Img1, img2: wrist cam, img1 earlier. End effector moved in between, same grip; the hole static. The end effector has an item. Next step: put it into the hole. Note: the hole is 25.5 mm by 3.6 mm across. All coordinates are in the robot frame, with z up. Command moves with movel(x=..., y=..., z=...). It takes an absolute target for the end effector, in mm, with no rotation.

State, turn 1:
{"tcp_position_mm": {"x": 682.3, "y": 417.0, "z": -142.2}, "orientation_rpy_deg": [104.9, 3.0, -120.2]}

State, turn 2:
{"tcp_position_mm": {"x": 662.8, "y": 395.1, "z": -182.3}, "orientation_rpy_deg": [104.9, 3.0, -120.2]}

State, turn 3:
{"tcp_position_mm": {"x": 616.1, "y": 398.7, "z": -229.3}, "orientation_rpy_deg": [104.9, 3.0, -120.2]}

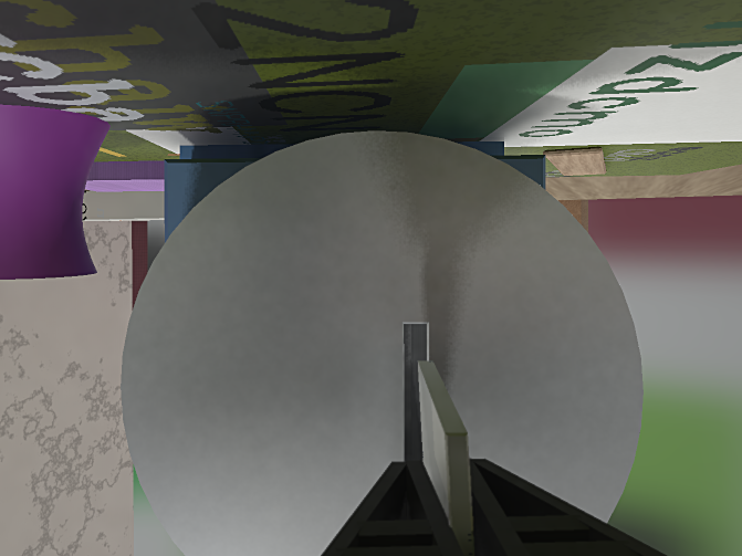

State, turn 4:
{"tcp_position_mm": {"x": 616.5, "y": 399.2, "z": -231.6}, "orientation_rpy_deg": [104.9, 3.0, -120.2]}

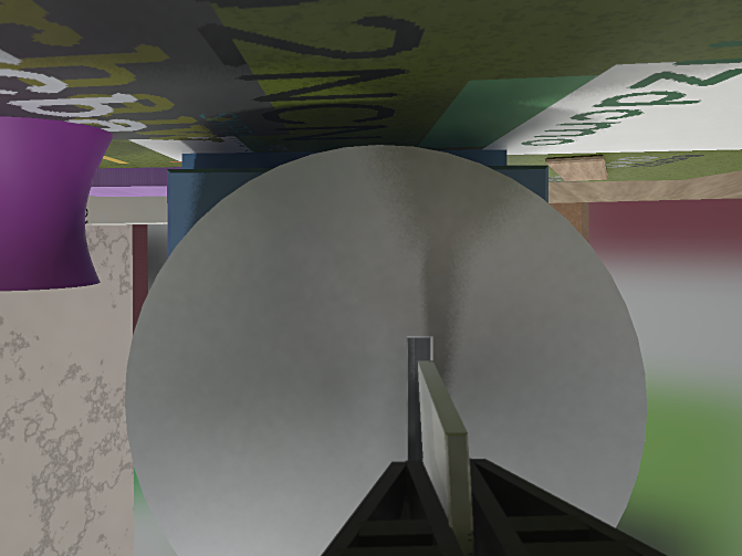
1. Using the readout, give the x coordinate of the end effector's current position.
616.5 mm
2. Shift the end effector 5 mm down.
movel(x=616.5, y=399.2, z=-236.6)
